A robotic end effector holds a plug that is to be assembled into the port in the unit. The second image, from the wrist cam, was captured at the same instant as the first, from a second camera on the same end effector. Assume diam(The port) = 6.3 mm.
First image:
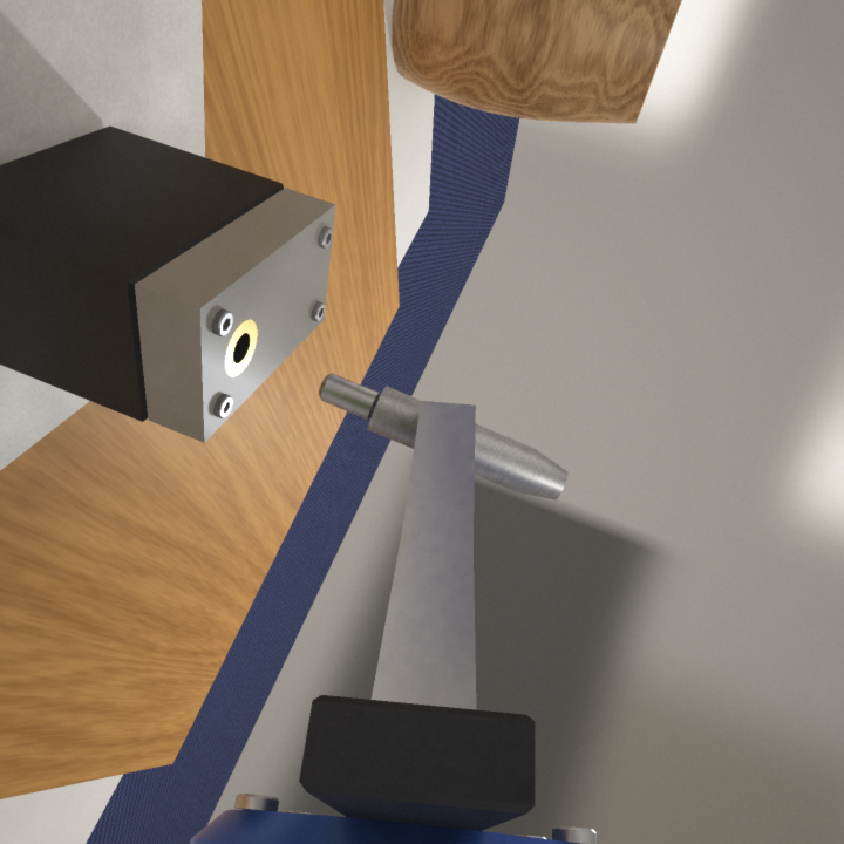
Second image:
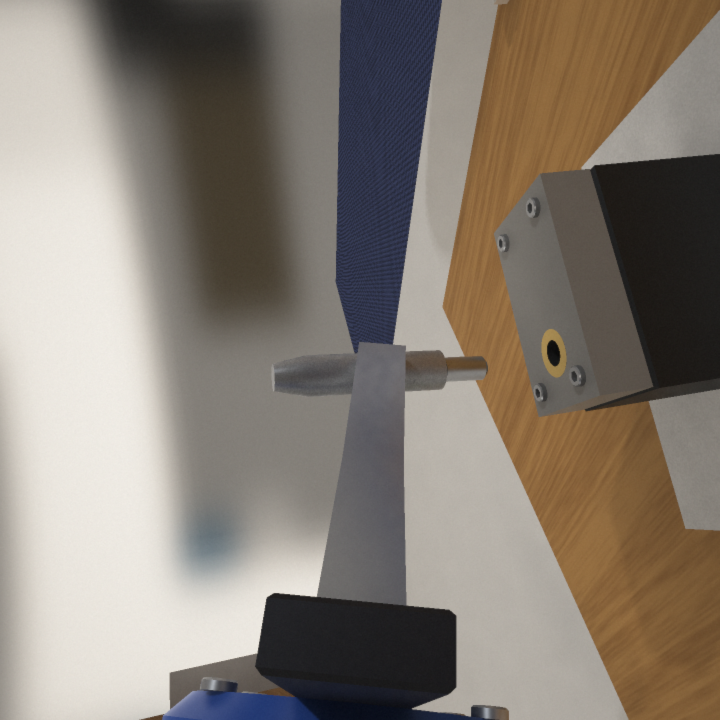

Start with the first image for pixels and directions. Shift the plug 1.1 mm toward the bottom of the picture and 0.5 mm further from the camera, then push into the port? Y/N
No. That move goes the wrong way. Tilt the plug's rear end 2° toward the top of the picture and 7° nearer to the camera, pivoting on its tip. Move the plug 1.1 mm toward the top of the picture and 0.5 mm further from the camera. Then slide it straight in.
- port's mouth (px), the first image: [241, 348]
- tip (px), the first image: [322, 385]
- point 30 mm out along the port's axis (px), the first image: [385, 402]
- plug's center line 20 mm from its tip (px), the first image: [421, 426]
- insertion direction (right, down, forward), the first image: [-0.93, -0.35, 0.15]
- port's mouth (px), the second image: [553, 353]
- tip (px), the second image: [484, 367]
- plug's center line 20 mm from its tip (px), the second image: [400, 371]
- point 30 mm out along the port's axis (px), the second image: [431, 371]
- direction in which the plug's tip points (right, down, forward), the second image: [0.97, -0.04, 0.25]
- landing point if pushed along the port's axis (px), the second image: [555, 357]
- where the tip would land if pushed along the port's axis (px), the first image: [238, 353]
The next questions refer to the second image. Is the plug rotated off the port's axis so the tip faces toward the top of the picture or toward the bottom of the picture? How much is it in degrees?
5° down
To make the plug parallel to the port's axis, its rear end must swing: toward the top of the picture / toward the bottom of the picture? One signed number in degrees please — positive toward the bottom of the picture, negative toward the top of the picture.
5
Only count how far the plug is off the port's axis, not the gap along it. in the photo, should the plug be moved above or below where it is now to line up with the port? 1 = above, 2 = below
1
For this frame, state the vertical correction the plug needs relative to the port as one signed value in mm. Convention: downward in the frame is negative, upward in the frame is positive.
+1.0 mm
